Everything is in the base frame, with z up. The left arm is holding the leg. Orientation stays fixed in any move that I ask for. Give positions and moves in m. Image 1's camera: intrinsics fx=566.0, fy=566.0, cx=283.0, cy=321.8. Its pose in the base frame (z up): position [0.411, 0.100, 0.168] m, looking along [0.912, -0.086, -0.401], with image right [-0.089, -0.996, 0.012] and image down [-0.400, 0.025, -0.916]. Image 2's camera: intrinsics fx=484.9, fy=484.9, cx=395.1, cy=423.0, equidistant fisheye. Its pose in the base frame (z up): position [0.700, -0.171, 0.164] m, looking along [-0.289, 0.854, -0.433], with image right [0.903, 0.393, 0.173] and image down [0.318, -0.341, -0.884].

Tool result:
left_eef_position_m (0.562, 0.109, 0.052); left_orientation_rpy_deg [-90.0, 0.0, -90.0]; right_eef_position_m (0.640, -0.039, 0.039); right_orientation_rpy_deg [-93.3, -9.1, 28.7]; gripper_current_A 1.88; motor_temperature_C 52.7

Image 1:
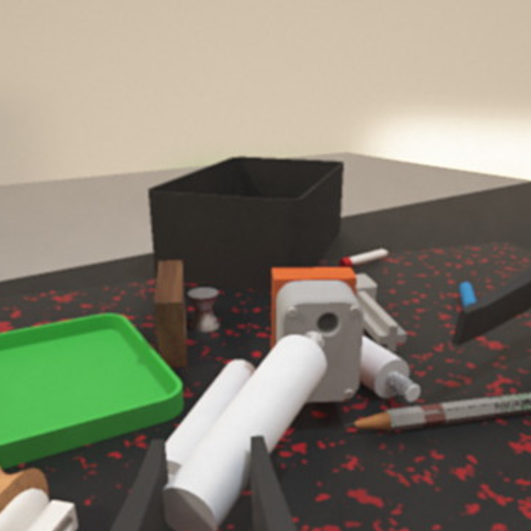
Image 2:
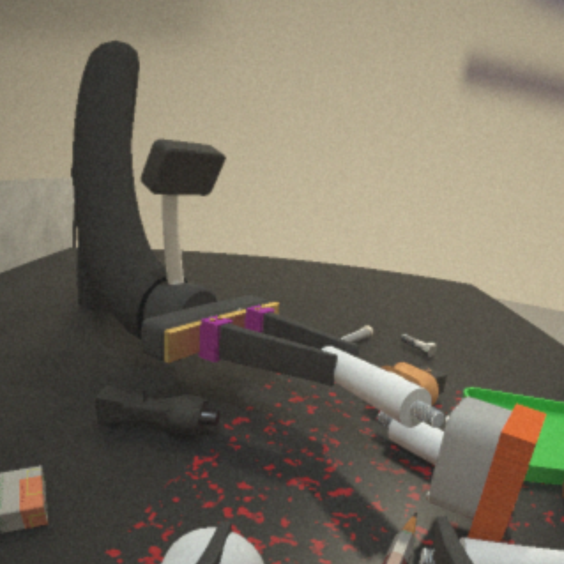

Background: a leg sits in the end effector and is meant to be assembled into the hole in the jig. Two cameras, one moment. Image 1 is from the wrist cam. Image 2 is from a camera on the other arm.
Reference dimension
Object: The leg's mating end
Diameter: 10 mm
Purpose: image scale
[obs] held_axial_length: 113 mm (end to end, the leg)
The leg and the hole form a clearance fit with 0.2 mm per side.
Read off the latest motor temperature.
52.7 C

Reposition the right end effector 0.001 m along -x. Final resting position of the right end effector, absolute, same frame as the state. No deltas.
(0.639, -0.039, 0.039)
